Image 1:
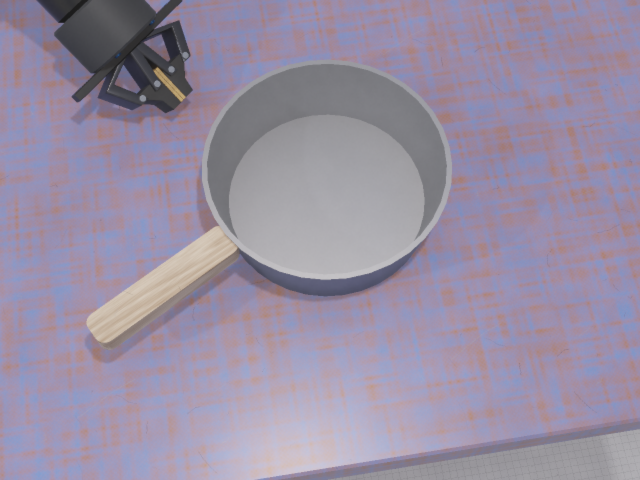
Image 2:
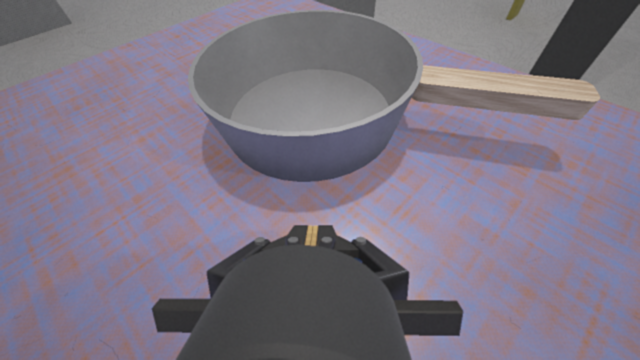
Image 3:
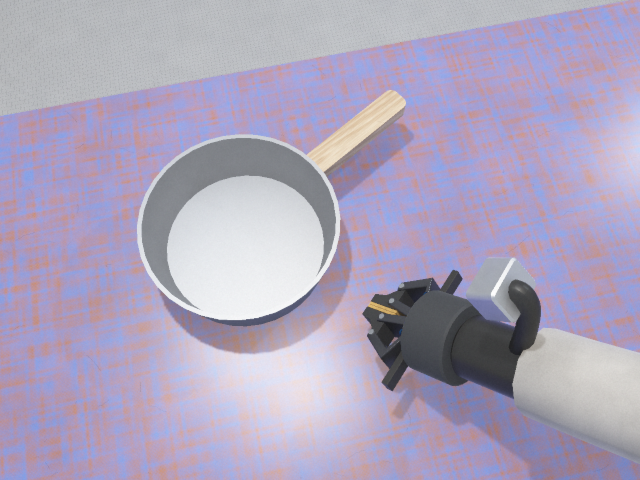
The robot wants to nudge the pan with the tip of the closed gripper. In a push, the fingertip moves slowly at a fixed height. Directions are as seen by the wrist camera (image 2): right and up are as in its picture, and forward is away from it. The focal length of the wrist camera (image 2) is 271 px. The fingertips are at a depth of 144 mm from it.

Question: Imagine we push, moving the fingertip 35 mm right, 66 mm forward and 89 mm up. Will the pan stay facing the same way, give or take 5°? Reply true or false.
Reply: false

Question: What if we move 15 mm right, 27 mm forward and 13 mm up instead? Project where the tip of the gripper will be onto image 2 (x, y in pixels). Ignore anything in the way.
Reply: [339, 211]

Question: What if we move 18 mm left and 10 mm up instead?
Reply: [280, 224]
